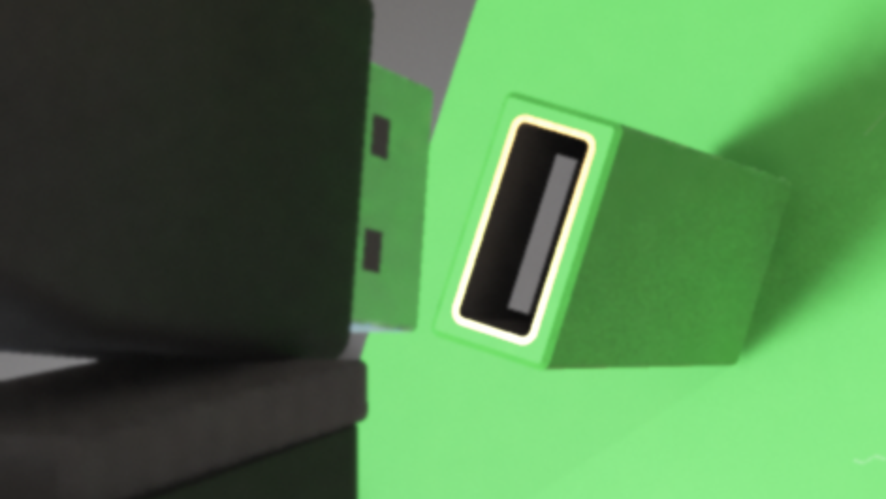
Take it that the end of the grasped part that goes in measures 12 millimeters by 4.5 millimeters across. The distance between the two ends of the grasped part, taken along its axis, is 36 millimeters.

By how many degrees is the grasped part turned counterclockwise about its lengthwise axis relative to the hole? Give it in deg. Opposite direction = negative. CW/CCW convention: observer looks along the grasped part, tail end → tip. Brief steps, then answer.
Across its tip, its midline runs from (375, 332) to (392, 89)
Matched to the hole, that would run from (342, 327) to (425, 93)
So it's rolled about 17° counterclockwise
So: 17
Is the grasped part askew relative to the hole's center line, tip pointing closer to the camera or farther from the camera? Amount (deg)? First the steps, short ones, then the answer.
If it were straight, the grasped part would be seen about 27° from end-on
It's seen about 26° from end-on
Its tail end leans 27 - 26 = 1° closer to the camera, so its tip points farther from the camera
So: Farther, 1 deg
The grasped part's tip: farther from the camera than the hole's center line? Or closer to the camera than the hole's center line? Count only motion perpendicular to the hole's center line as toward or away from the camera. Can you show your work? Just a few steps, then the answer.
Tip at (384, 209), hole at (524, 228)
Gap along the axis ≈ 21.3 mm
Pushed straight in, it lands at (547, 235)
Its miss has a component of 24.6 px closer to the camera
Scale that way ≈ 15.74 px/mm
Offset = 24.6 / 15.74 = 1.6 mm
So: Closer
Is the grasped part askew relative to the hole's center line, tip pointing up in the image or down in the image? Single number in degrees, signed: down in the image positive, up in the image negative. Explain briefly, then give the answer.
Tip at (384, 209)
20 mm back along its center line: (160, 145)
If it were straight, that would be at (148, 172)
The difference has a component of 28.8 px up in the image
At about 25.76 px/mm, that's 28.8 / 25.76 = 1.1 mm
Its tail end leans asin(1.1 / 20) = 3° that way, so its tip points down in the image
So: 3
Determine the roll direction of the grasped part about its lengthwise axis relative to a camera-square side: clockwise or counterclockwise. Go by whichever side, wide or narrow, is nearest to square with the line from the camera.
Counterclockwise
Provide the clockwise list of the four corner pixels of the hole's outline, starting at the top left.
(519, 119), (592, 141), (528, 340), (456, 316)
